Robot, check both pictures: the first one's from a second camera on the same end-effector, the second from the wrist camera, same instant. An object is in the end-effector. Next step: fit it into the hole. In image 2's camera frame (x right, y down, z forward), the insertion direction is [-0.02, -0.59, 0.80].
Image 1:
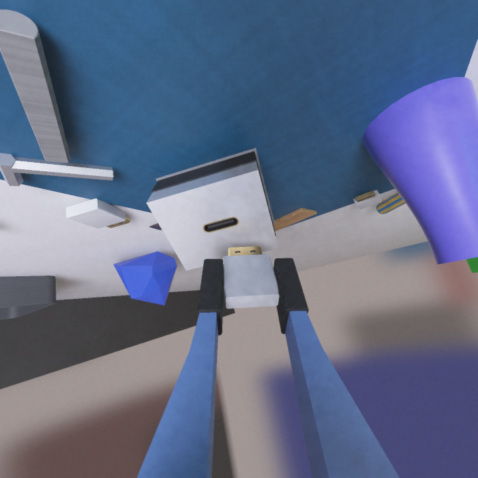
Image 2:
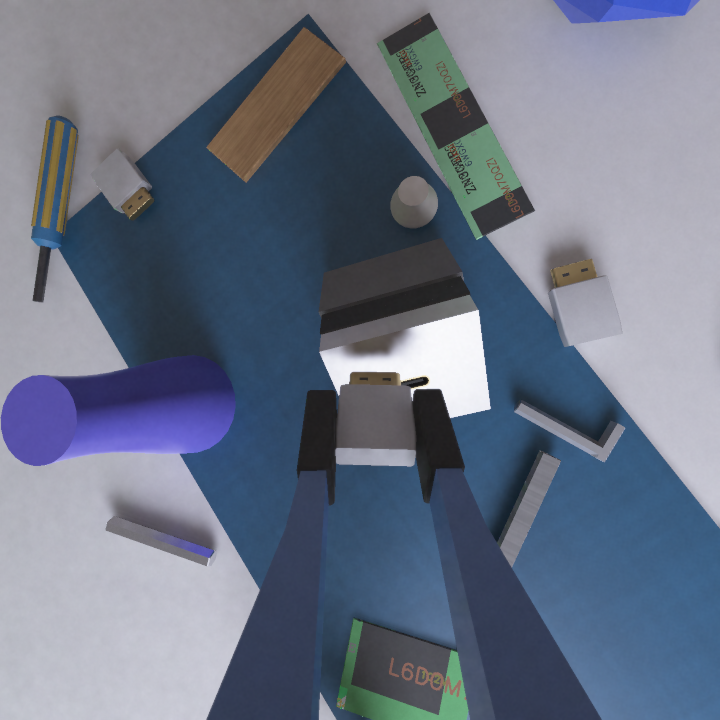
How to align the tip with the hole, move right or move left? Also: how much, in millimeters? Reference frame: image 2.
11.1 mm right
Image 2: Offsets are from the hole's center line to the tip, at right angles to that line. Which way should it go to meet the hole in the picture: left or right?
Right
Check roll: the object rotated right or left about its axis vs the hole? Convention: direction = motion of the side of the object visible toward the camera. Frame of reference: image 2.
right
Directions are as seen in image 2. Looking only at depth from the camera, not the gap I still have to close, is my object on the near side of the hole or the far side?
It's on the near side.
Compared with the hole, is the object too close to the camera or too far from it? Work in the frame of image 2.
Too close
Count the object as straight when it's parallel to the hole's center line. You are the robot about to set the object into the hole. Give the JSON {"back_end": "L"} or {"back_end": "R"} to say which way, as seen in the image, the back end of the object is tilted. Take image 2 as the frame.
{"back_end": "L"}
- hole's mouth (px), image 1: (220, 224)
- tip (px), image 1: (244, 249)
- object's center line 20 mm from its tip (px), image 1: (248, 274)
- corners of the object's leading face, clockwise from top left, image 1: (227, 247), (261, 245), (260, 251), (227, 253)
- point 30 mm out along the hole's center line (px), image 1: (218, 260)
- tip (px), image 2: (375, 375)
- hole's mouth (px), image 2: (405, 385)
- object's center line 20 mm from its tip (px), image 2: (375, 414)
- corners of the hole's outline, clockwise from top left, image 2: (380, 386), (427, 375), (429, 384), (383, 394)
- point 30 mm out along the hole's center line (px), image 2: (415, 441)
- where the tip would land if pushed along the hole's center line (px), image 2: (373, 363)
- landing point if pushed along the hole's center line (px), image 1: (243, 241)
